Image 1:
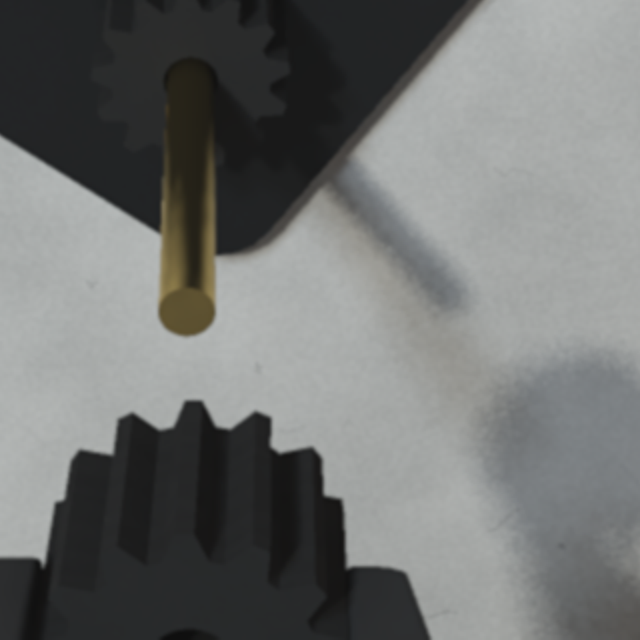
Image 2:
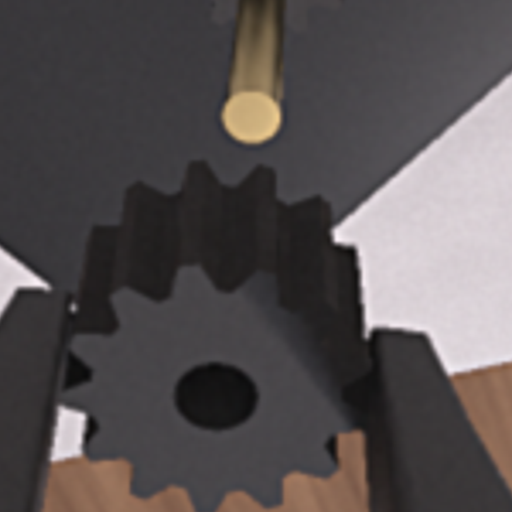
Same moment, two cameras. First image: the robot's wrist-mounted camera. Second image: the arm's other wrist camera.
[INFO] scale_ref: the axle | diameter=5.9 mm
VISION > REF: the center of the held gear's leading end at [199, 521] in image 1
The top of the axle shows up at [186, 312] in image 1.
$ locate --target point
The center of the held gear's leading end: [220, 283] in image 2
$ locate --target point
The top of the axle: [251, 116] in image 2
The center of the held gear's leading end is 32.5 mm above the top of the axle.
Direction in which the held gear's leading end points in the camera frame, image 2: [0.03, -0.57, 0.82]
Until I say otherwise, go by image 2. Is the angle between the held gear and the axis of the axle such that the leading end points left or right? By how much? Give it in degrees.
2° left
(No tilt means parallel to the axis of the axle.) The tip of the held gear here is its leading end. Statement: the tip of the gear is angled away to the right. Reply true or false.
false
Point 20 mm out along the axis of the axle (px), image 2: [243, 209]
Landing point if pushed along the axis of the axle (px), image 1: [200, 305]
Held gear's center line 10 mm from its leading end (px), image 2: [217, 348]
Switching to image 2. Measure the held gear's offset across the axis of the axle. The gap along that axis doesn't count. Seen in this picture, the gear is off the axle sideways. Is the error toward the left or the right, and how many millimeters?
Toward the left, 1.4 mm
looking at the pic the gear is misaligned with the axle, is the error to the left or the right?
to the left
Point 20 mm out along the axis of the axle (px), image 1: [184, 437]
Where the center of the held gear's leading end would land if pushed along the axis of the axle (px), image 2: [237, 122]
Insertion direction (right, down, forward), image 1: [-0.02, -0.39, 0.92]
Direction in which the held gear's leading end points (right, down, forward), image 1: [0.02, -0.37, 0.93]
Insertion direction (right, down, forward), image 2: [0.06, -0.55, 0.83]
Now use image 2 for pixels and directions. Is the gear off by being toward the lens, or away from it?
Away from the lens, 0.7 mm.
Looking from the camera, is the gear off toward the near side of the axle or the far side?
Far side
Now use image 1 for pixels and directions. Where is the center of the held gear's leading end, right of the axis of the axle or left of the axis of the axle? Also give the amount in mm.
1.4 mm right
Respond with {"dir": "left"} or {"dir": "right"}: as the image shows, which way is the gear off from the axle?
{"dir": "right"}
